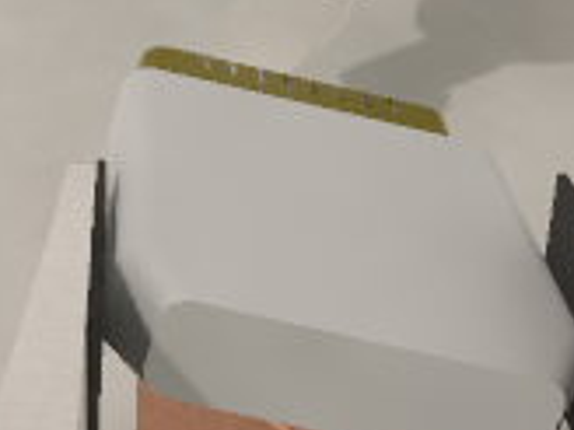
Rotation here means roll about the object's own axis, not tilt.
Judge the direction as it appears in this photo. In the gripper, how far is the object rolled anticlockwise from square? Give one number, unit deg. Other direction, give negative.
-13
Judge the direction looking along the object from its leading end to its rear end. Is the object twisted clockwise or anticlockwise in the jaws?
anticlockwise
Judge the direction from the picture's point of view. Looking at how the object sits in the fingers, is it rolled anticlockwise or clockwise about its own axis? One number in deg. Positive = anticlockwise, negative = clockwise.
-13
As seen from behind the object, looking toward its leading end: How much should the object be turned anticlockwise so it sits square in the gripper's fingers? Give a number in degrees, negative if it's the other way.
+13
